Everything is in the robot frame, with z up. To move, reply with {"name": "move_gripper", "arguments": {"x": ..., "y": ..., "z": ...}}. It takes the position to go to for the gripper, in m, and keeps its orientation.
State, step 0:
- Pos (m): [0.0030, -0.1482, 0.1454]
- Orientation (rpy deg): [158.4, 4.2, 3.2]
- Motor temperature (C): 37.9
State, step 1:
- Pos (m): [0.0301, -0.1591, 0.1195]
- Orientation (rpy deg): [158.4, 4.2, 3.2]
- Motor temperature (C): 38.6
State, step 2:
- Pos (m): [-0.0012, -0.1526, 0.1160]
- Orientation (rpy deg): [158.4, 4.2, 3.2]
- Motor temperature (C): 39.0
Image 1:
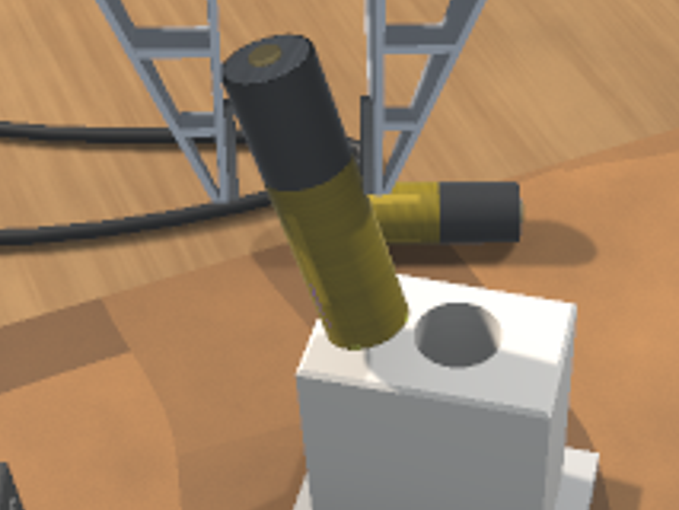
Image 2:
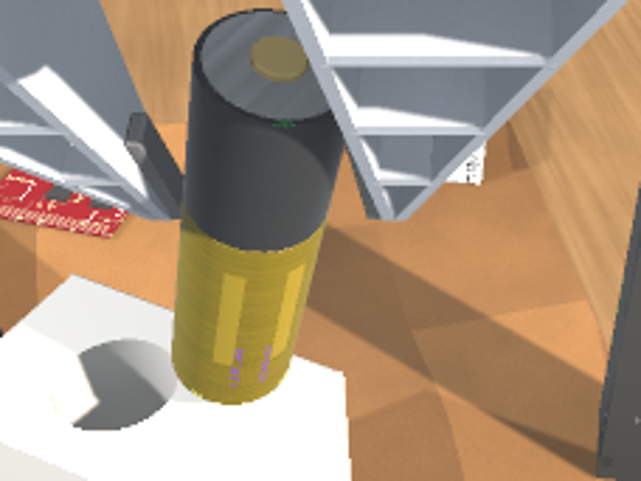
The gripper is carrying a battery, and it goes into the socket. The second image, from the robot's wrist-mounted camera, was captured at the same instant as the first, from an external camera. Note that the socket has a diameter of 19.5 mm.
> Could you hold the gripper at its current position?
{"name": "move_gripper", "arguments": {"x": -0.0012, "y": -0.1526, "z": 0.1160}}

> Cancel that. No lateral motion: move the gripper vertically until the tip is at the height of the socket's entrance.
{"name": "move_gripper", "arguments": {"x": -0.0012, "y": -0.1526, "z": 0.1083}}

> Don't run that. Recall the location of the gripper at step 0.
[0.0030, -0.1482, 0.1454]

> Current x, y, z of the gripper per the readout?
[-0.0012, -0.1526, 0.1160]
